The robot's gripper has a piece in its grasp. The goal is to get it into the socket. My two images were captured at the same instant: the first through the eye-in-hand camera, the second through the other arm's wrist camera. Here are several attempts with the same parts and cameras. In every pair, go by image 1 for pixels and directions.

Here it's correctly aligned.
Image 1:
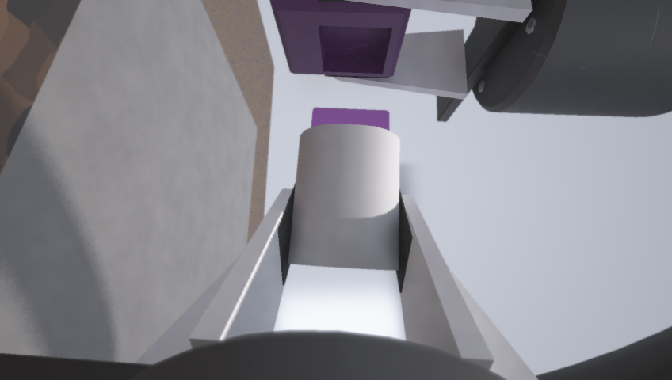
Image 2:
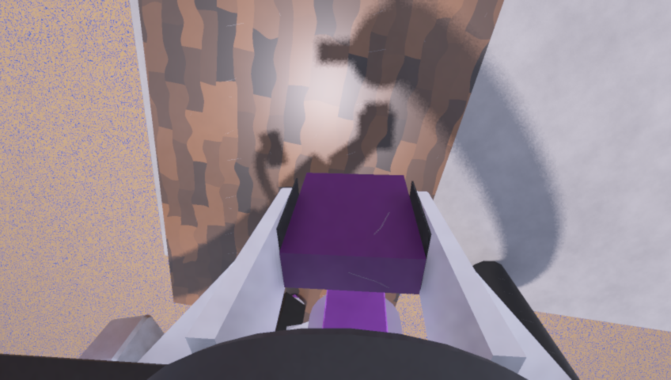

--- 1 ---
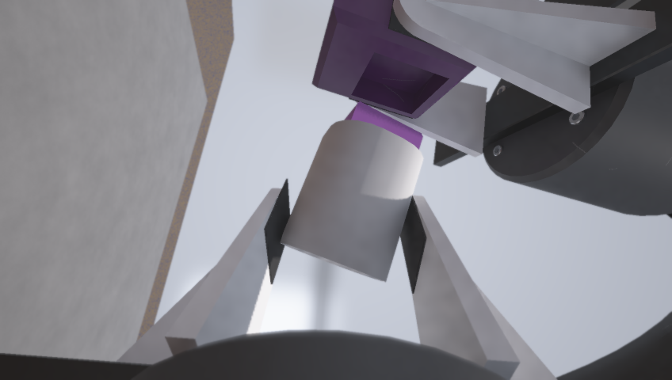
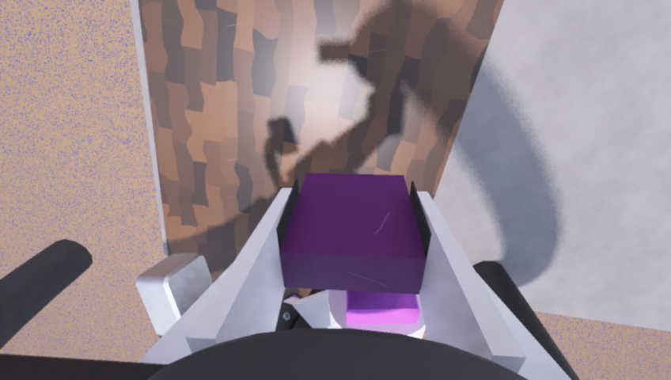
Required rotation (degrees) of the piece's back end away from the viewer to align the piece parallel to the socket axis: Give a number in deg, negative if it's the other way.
+1.8
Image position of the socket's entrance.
[395, 87]

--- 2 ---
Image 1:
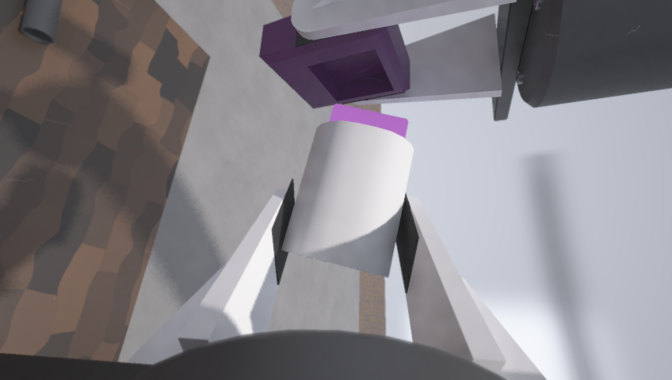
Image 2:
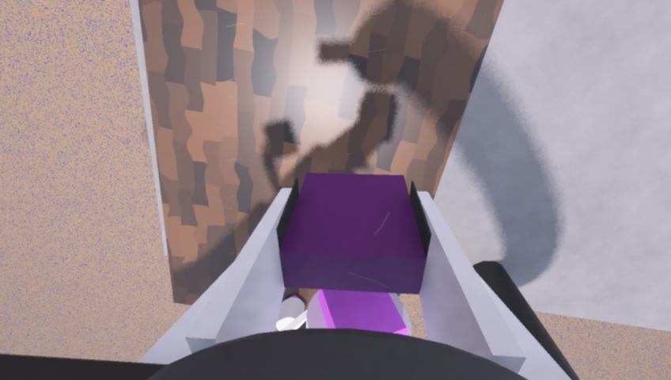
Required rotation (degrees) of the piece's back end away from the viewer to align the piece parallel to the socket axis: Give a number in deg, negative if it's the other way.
+2.0
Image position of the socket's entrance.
[353, 79]

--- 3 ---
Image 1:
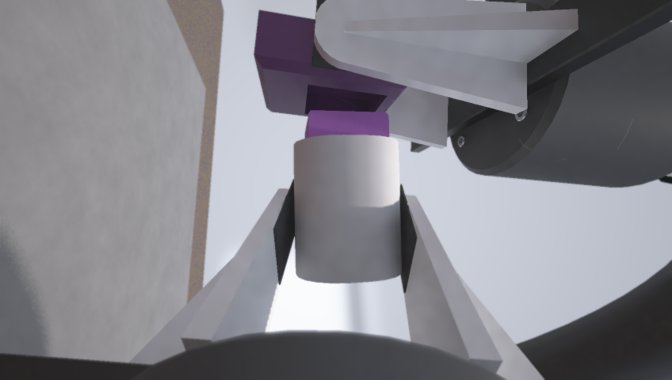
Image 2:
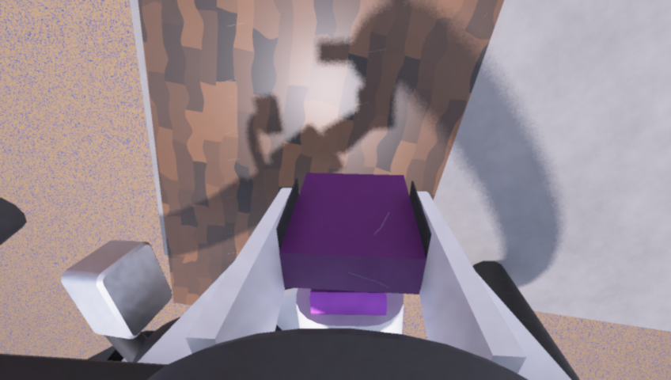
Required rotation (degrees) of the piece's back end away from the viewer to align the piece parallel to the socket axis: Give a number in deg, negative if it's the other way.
-3.8
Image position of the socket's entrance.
[341, 105]
